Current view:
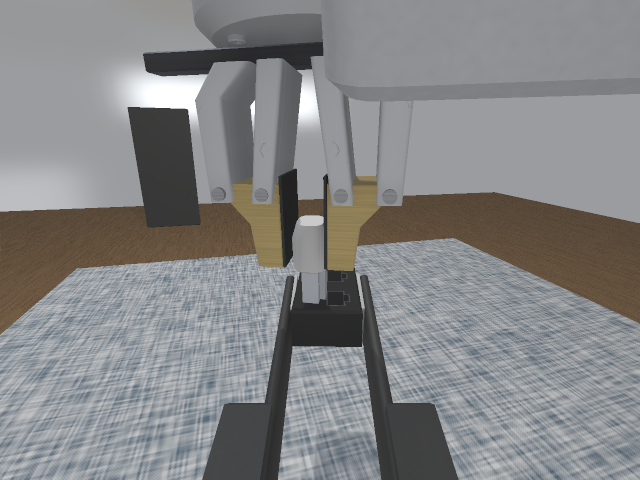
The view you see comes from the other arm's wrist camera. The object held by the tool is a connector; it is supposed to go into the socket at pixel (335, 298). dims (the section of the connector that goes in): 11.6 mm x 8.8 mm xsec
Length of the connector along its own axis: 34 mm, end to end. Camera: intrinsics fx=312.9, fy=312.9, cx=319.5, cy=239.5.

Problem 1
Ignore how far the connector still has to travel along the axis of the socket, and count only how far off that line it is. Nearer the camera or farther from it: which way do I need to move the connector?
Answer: Farther from it.
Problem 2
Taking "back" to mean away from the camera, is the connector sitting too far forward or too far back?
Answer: too far forward
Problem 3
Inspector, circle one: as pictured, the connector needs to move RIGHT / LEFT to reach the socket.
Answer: Right
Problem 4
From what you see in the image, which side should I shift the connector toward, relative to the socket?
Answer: The right
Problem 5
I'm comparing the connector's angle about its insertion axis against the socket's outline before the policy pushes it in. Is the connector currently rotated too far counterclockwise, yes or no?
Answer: No.
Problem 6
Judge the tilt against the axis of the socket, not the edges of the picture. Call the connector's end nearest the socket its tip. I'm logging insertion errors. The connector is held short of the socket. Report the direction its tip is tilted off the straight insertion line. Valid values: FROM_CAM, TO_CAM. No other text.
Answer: FROM_CAM
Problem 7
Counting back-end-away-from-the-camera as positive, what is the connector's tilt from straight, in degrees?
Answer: -6 degrees
